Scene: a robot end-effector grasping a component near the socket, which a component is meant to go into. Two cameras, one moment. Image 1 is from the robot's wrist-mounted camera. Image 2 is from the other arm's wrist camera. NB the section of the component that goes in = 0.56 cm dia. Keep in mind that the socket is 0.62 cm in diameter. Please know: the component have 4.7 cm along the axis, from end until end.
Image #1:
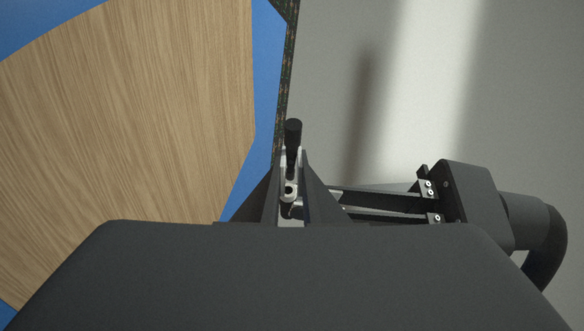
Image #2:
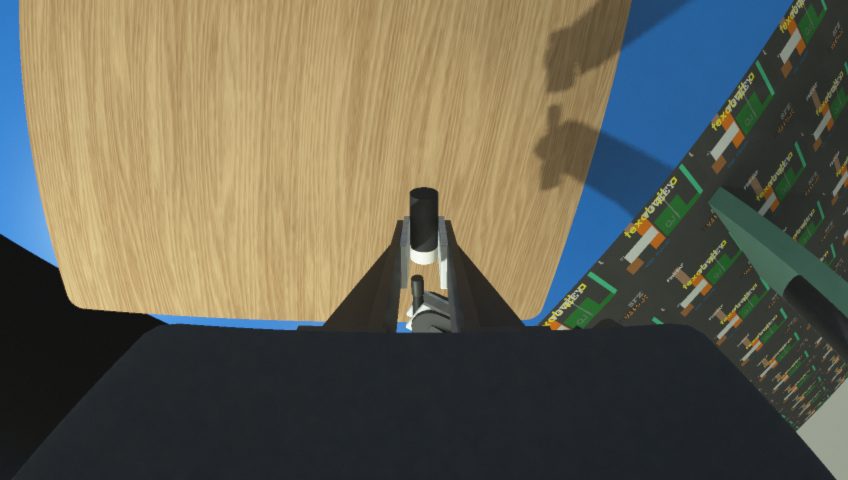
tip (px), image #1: (290, 177)
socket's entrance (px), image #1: (287, 190)
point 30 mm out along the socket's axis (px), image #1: (287, 160)
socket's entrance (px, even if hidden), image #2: (423, 257)
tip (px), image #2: (417, 277)
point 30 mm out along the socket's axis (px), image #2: (423, 311)
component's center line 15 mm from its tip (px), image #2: (418, 305)
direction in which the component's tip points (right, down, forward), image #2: [-0.03, -0.87, -0.49]
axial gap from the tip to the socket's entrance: 10 mm
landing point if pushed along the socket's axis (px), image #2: (416, 259)
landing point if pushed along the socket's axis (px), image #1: (290, 186)
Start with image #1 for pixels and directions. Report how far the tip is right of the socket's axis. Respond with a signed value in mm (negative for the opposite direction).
1
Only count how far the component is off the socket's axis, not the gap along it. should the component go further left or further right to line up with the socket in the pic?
further left
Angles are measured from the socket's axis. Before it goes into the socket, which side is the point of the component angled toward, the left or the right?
It's angled toward the left.
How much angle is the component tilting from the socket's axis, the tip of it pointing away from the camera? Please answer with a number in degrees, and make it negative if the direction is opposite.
2
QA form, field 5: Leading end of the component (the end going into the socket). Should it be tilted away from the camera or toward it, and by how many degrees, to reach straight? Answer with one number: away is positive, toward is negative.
-2°
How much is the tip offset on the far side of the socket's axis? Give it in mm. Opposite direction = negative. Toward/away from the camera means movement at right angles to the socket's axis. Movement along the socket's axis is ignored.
3
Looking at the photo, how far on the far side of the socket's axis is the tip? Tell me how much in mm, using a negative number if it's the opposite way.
3
